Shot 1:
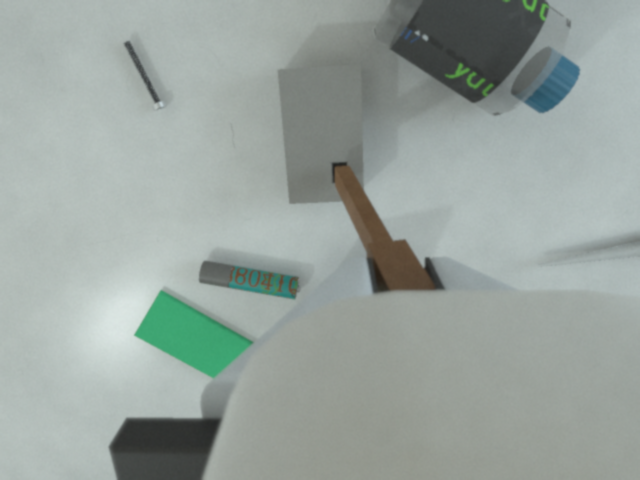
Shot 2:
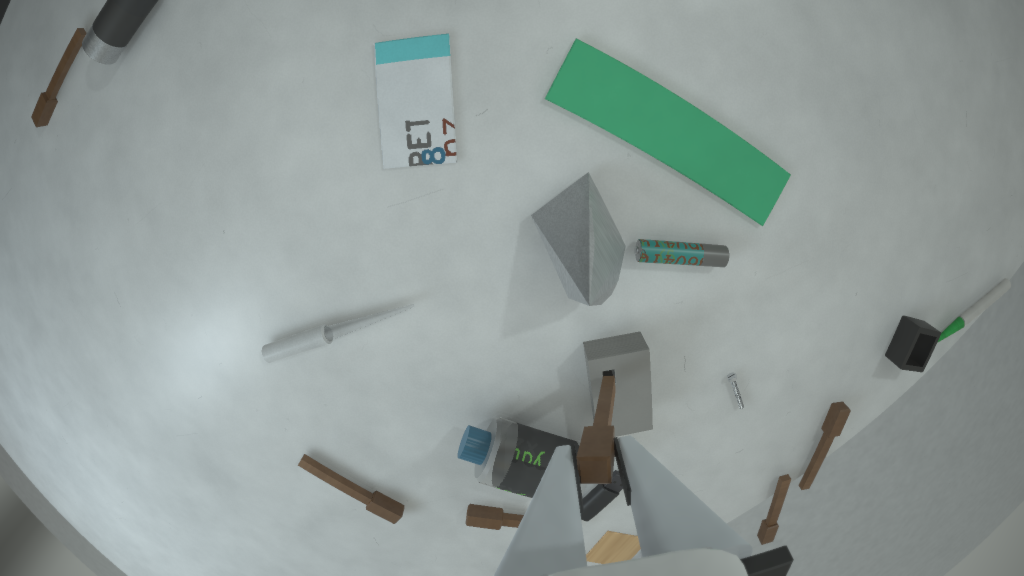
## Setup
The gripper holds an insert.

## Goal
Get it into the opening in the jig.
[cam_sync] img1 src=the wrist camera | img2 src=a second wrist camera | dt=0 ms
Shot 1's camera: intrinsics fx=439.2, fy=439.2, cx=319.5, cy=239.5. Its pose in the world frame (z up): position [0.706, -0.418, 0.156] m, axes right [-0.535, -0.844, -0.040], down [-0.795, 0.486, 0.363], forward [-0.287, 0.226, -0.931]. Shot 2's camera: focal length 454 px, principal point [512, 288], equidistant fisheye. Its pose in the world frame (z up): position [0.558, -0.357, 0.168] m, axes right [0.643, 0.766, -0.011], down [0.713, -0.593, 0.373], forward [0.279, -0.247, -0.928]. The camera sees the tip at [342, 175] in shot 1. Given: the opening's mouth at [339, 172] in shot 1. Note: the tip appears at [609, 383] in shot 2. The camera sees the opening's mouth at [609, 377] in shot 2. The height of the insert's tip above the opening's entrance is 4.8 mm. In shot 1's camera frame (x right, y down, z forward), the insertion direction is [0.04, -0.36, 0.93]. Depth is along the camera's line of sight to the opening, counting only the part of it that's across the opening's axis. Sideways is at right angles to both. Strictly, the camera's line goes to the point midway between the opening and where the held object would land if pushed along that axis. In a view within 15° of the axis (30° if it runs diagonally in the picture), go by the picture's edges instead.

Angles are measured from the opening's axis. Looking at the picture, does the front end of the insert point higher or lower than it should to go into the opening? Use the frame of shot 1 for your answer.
higher
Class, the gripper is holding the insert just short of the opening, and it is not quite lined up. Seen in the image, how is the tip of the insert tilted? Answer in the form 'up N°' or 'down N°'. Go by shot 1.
up 12°
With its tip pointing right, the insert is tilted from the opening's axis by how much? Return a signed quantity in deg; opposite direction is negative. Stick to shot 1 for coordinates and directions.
-13
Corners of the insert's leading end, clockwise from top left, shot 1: [334, 166], [349, 165], [349, 184], [334, 185]
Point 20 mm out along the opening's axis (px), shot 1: [339, 185]
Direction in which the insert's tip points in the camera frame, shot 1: [-0.18, -0.55, 0.82]
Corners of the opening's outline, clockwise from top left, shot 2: [602, 371], [614, 369], [615, 383], [603, 385]
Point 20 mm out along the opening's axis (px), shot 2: [617, 402]
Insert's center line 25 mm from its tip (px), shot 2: [605, 406]
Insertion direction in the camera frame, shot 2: [0.01, -0.37, 0.93]
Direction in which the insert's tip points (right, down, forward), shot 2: [0.26, -0.19, 0.95]
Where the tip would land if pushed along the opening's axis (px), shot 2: [607, 377]
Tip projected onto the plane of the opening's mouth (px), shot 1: [342, 172]
